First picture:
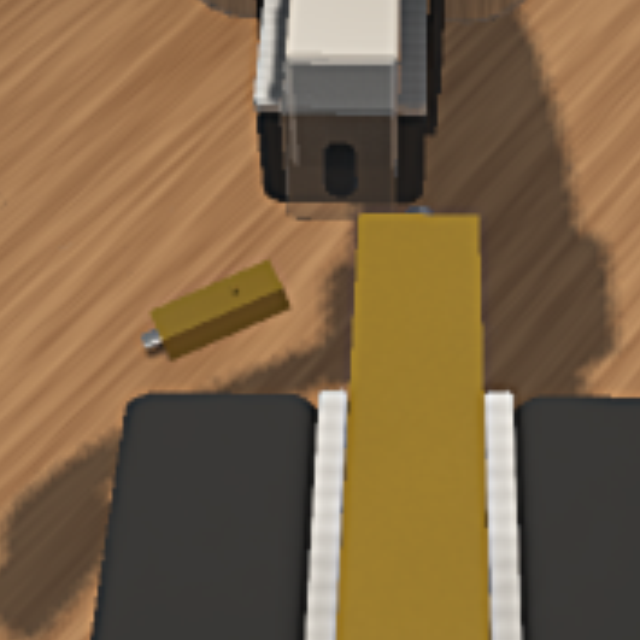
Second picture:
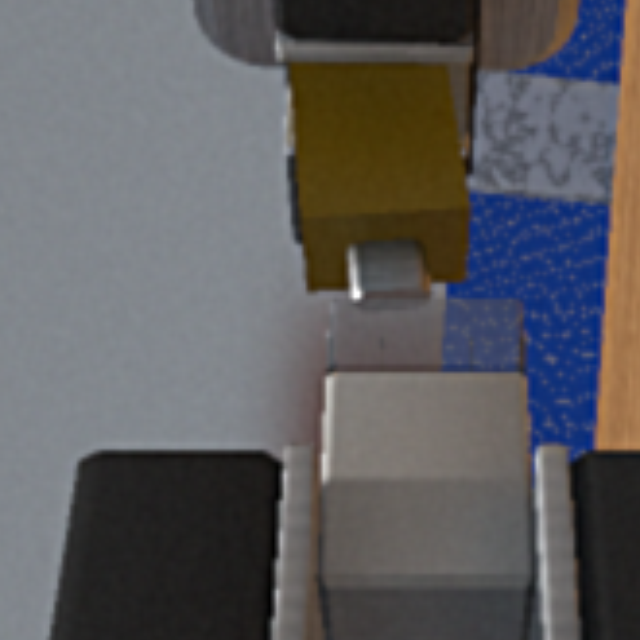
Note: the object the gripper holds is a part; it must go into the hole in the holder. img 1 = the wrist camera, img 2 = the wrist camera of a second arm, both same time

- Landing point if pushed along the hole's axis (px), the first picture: (419, 148)
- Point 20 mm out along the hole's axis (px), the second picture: (426, 151)
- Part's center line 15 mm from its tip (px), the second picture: (376, 171)
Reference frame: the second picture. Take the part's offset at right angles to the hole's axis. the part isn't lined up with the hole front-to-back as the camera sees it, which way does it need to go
forward, toward the camera
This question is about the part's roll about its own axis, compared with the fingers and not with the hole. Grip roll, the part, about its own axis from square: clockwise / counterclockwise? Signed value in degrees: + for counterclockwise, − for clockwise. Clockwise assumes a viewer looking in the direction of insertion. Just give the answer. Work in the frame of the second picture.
0
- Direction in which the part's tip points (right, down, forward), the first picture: [0.02, -0.78, 0.62]
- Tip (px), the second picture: (392, 300)
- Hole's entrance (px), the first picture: (340, 170)
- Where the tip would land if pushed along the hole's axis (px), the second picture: (390, 396)
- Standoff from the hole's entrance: 10.0 mm
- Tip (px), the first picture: (418, 234)
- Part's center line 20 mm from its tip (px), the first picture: (416, 416)
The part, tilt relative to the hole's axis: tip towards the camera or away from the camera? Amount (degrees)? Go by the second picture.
0°
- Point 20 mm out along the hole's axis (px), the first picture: (330, 348)
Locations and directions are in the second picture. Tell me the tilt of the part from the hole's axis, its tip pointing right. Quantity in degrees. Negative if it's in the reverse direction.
6
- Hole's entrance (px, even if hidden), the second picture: (426, 339)
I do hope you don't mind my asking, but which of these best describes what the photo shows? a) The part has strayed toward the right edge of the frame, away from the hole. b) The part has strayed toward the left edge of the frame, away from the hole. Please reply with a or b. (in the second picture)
b
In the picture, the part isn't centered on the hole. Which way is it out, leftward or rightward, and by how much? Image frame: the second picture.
Leftward, 2.7 mm
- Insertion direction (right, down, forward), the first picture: [0.02, -0.84, 0.54]
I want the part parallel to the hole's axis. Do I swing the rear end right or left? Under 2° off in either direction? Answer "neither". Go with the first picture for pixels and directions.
neither
